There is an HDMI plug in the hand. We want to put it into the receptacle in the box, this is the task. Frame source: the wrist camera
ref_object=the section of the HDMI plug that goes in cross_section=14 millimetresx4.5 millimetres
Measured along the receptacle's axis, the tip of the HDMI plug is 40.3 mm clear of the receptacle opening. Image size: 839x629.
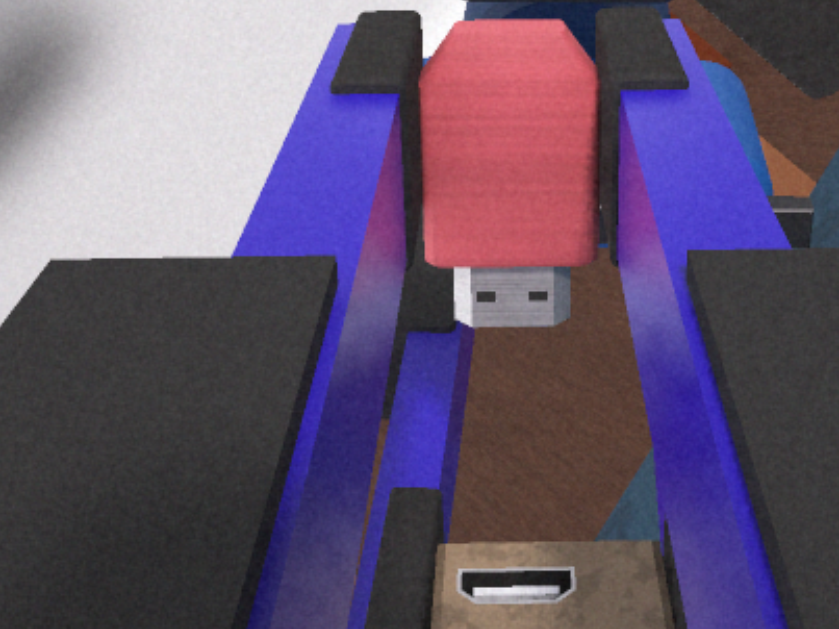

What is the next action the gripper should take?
It's lined up and straight, so push it straight in.
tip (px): (512, 317)
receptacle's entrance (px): (516, 585)
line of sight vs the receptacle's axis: 47°
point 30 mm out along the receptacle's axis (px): (513, 390)
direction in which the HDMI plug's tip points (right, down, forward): [0.01, 0.95, 0.30]
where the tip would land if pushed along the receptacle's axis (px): (516, 585)
